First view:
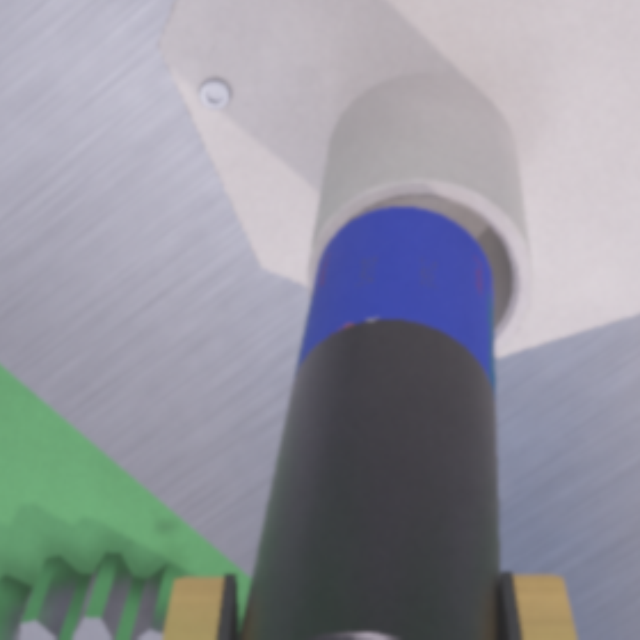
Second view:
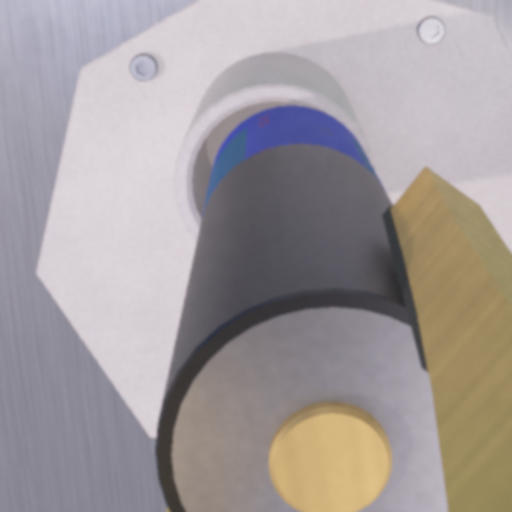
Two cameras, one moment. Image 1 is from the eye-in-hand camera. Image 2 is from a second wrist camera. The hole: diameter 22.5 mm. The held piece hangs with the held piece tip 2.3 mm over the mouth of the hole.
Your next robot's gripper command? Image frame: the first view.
Move the held piece 2 mm to the right and 1 mm further from the camera. Then slide it straight in.

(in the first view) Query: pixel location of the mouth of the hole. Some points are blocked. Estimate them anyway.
[419, 284]

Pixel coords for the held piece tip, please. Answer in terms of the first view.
[403, 284]

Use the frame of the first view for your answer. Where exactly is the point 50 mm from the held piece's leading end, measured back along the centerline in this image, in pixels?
[378, 567]

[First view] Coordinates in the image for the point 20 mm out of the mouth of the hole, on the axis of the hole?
[417, 375]

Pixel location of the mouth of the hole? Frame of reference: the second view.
[275, 185]

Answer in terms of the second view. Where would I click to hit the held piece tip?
[291, 183]

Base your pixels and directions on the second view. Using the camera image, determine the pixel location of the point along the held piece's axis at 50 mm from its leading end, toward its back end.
[311, 328]

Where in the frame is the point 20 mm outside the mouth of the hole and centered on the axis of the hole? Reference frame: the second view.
[275, 229]

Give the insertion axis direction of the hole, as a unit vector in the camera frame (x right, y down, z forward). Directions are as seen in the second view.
[-0.04, -0.26, 0.97]

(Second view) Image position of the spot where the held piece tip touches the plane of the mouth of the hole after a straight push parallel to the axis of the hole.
[290, 179]

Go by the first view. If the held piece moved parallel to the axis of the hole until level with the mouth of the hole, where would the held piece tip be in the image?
[404, 275]

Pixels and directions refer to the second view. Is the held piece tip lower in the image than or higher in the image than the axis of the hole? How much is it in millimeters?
Higher, 1 mm

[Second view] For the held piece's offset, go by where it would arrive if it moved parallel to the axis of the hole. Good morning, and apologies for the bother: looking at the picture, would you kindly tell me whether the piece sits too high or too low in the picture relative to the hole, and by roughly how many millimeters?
Too high, by 1 mm
